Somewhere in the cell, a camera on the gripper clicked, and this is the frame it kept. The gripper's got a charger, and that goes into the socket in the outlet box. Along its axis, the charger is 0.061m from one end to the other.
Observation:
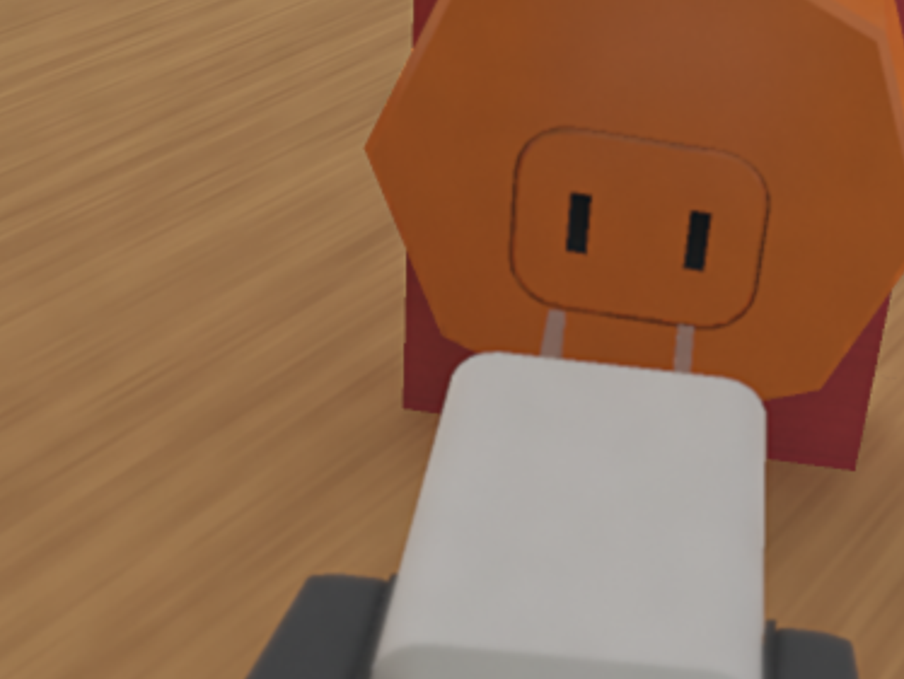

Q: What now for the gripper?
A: Shift the charger 3.2 mm toward the camera. Then guide it straight in.
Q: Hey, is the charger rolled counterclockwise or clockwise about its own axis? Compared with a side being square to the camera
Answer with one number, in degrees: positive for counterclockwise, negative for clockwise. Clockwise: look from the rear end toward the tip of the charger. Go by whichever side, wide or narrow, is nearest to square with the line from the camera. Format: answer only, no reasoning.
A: 2
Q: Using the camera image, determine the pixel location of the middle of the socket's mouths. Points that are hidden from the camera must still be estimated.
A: (638, 232)
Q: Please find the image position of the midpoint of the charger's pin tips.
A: (619, 343)
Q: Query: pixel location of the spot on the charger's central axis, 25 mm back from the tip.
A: (599, 487)
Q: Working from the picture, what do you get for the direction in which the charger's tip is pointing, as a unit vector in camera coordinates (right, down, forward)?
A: [-0.03, -0.60, 0.80]
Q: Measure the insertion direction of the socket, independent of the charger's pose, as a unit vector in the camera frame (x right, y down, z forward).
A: [0.00, -0.60, 0.80]
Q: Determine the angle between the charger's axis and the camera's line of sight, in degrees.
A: 31°
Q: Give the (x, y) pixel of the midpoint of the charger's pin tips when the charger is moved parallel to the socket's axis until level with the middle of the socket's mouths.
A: (636, 259)
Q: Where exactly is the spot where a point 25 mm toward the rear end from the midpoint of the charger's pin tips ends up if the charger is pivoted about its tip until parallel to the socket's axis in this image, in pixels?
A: (591, 486)
